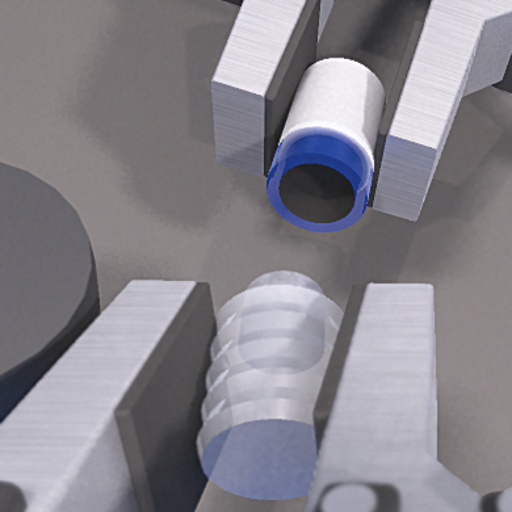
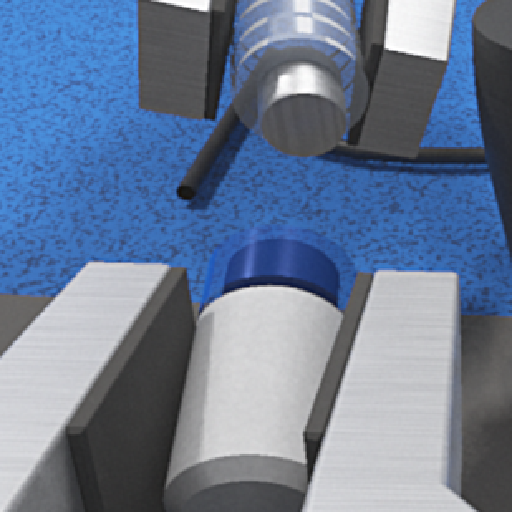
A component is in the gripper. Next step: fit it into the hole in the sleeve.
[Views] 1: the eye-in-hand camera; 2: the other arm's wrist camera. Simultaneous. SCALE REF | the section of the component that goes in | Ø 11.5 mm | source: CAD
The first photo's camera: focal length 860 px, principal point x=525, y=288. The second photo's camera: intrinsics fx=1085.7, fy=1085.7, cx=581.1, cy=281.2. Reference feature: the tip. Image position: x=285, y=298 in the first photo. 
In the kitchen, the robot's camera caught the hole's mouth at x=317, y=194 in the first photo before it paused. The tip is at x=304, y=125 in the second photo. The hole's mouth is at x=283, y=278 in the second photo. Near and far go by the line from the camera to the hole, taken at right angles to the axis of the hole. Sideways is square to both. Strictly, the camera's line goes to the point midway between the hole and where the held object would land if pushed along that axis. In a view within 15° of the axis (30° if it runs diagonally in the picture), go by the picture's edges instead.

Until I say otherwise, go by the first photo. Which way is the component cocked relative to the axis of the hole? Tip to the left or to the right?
left
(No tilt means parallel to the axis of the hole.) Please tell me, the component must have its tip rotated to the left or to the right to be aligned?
To the right.
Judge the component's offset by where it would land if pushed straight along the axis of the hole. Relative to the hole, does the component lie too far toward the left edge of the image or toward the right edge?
It lies too far toward the left edge.
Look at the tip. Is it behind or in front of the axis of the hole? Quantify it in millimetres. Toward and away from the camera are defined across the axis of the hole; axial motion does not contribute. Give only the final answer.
in front, 1.5 mm
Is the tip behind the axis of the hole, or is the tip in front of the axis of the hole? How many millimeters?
in front, 1.5 mm
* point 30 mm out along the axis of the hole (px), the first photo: x=284, y=321
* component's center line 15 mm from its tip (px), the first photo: x=279, y=376
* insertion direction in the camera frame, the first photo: [-0.01, -0.69, 0.72]
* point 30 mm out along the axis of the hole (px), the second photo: x=302, y=120
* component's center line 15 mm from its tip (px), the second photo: x=297, y=58
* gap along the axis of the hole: 26.8 mm
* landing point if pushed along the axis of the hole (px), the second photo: x=286, y=268
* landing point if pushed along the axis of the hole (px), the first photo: x=314, y=186
